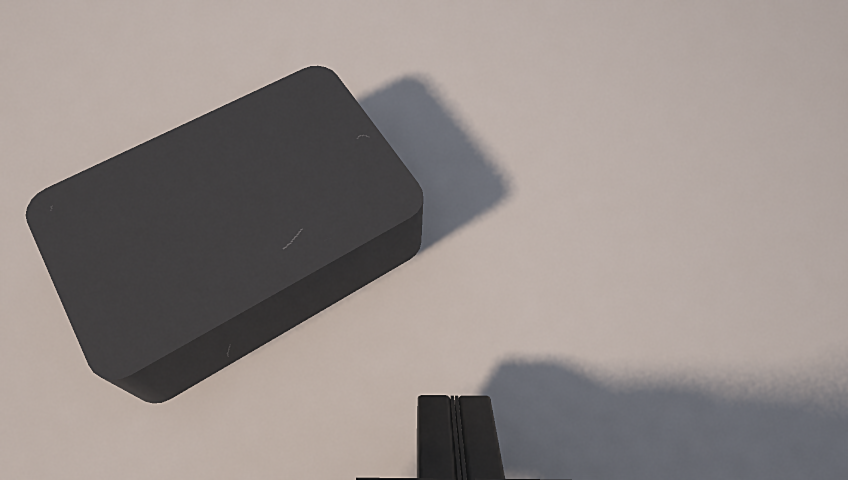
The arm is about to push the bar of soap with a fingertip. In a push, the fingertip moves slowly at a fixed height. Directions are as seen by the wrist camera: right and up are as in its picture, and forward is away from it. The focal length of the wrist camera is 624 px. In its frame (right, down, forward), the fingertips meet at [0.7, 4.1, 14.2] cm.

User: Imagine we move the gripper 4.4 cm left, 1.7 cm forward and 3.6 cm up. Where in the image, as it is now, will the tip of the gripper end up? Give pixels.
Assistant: [274, 258]

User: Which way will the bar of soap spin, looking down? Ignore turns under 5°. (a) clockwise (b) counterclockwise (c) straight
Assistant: c
